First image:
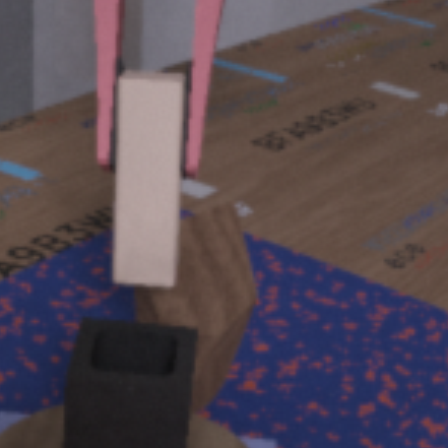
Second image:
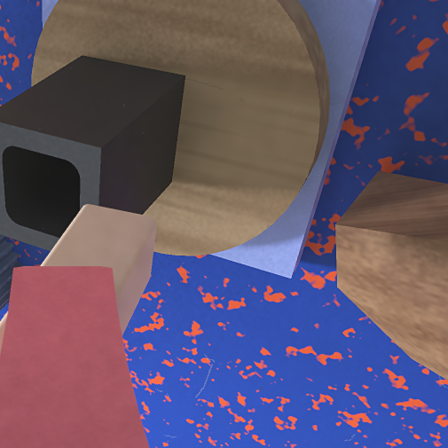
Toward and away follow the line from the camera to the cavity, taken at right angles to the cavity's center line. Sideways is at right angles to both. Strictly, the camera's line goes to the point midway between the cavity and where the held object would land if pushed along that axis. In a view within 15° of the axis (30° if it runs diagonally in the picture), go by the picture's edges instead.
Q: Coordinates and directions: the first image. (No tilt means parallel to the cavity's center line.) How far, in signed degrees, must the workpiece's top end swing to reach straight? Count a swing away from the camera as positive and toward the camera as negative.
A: -8.7°
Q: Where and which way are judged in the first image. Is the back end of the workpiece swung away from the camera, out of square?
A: Yes
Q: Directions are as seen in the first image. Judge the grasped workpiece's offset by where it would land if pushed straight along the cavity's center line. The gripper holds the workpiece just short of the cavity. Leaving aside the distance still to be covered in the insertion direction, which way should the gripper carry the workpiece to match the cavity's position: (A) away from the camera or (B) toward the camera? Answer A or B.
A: B
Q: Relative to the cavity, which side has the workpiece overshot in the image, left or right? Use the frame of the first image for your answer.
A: Right
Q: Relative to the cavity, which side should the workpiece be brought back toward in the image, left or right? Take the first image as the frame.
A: Left
